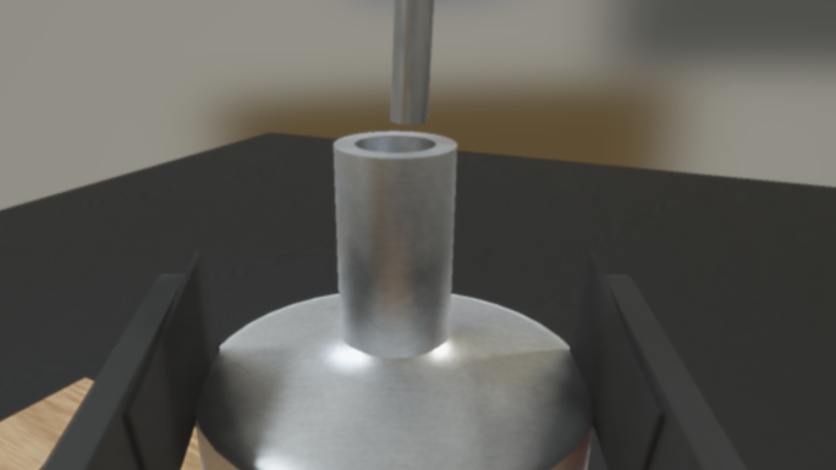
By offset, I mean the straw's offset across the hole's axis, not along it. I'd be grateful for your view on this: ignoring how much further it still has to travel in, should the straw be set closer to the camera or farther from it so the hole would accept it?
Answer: closer
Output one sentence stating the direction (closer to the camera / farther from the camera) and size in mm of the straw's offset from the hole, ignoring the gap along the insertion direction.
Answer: The straw is 3 mm farther from the camera.
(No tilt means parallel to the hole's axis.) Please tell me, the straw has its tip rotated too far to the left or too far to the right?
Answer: Too far to the left.
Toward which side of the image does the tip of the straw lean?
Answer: Left
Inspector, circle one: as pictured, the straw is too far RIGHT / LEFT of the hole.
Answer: Right
